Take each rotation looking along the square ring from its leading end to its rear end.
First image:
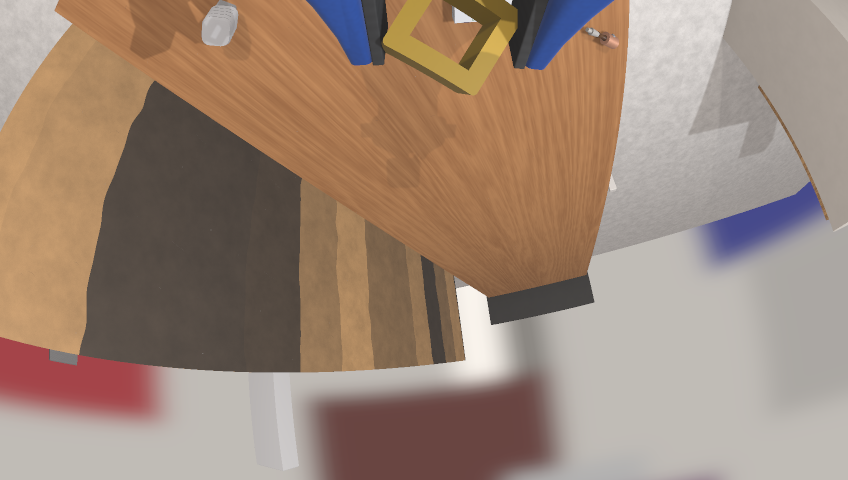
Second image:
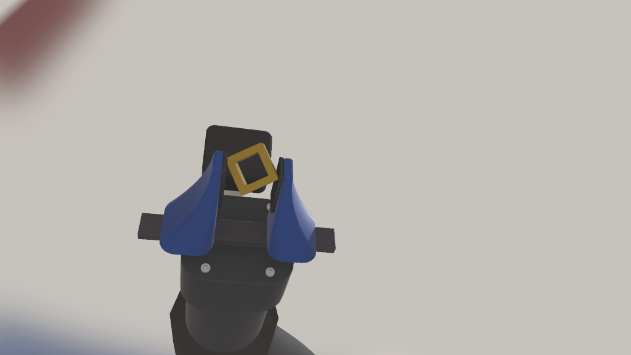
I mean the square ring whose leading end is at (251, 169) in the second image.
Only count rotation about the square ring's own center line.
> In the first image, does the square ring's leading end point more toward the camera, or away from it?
away
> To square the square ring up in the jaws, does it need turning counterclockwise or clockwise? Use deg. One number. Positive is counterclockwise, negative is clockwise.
-30
